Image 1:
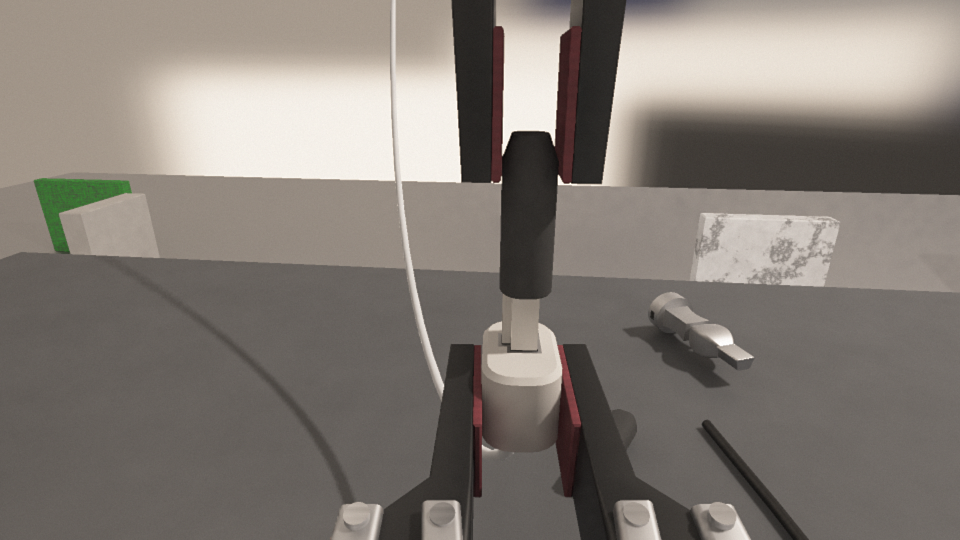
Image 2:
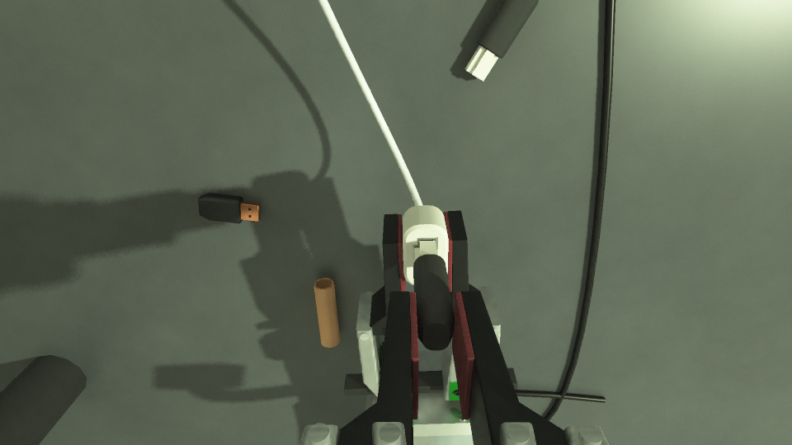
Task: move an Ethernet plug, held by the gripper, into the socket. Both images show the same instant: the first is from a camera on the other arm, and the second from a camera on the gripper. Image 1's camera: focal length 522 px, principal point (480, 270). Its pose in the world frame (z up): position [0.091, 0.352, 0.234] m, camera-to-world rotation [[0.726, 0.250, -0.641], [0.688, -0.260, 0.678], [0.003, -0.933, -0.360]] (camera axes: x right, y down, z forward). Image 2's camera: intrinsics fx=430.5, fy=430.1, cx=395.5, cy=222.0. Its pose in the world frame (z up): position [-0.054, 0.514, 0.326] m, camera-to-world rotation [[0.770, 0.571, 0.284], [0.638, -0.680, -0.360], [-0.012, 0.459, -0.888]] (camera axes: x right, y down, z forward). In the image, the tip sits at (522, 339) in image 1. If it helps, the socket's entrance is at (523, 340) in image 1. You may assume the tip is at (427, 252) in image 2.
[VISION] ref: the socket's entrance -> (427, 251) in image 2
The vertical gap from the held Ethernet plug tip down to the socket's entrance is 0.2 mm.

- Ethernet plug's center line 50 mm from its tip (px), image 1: (530, 145)
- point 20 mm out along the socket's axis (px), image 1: (525, 268)
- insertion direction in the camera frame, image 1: [0.00, 0.93, 0.36]
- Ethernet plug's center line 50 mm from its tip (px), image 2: (435, 331)
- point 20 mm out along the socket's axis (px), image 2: (430, 278)
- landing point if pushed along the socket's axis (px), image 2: (427, 251)
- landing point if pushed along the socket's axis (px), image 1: (522, 340)

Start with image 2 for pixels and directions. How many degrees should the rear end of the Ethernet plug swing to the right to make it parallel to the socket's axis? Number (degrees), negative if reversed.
0

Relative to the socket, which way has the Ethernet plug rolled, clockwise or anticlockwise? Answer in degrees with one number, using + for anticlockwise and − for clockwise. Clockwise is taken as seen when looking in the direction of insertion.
0
